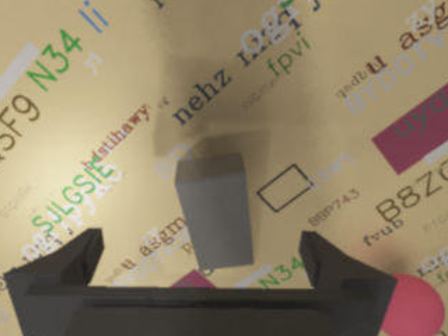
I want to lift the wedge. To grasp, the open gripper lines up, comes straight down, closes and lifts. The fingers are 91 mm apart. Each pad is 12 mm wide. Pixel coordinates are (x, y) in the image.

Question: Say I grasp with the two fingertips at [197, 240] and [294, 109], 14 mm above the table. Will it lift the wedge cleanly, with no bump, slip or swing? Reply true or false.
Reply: false
